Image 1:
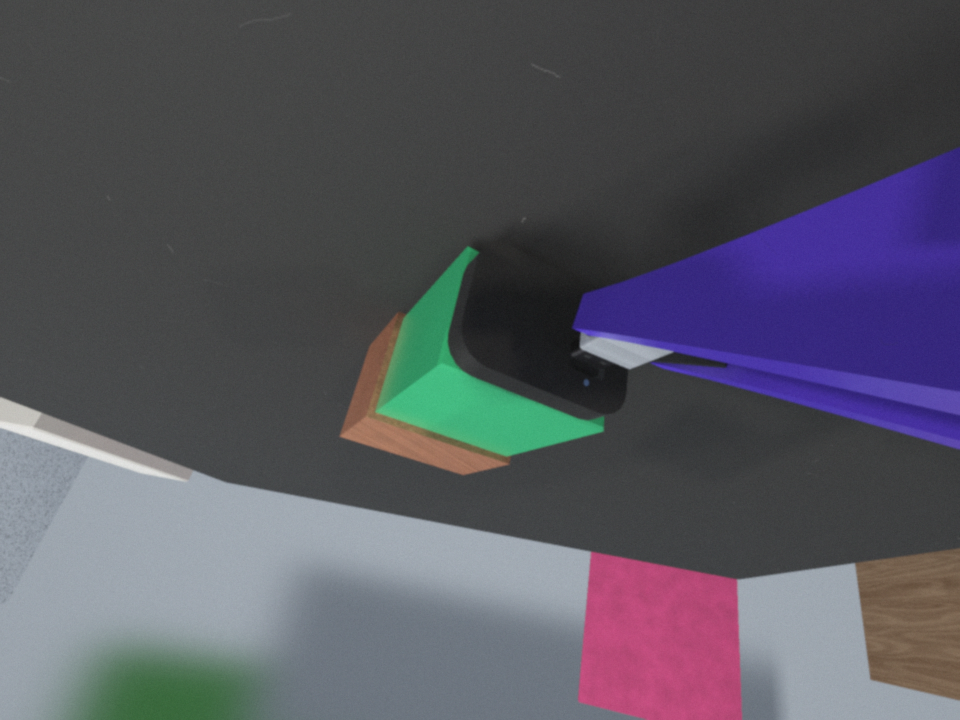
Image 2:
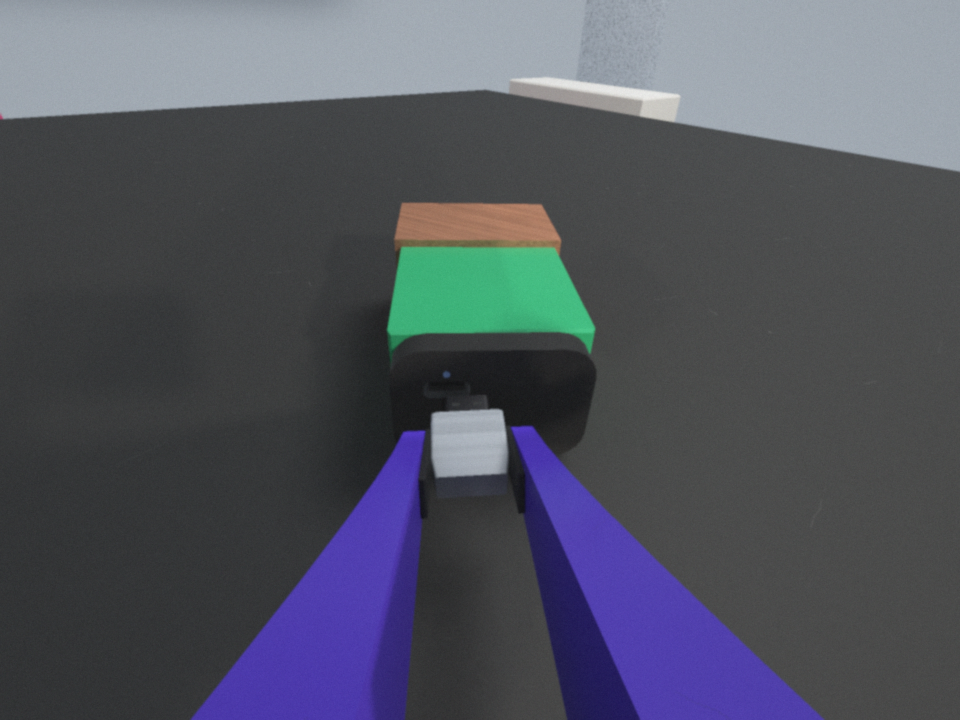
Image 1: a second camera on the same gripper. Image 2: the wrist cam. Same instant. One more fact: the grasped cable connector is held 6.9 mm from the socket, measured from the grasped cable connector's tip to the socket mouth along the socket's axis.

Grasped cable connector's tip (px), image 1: (587,355)
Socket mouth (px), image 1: (587,366)
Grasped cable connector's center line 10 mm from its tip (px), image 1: (610,344)
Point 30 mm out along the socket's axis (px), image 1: (659,334)
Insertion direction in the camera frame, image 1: [-0.47, 0.30, 0.83]
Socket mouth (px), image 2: (446,389)
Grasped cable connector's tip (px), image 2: (466,402)
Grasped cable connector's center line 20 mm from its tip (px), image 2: (469,453)
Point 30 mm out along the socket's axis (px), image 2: (448,464)
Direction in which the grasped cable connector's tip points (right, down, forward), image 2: [-0.07, -0.58, 0.81]
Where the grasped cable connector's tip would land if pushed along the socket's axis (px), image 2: (465,388)
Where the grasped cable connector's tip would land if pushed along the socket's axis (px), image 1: (573,361)
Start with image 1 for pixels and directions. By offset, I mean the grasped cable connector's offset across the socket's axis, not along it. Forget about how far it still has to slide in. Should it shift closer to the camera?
No
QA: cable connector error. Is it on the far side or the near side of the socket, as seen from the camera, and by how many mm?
Near side, 5 mm
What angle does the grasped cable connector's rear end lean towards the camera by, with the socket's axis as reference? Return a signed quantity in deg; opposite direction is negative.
0
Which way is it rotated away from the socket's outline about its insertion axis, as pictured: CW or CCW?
CCW
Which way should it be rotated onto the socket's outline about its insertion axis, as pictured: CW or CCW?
CW
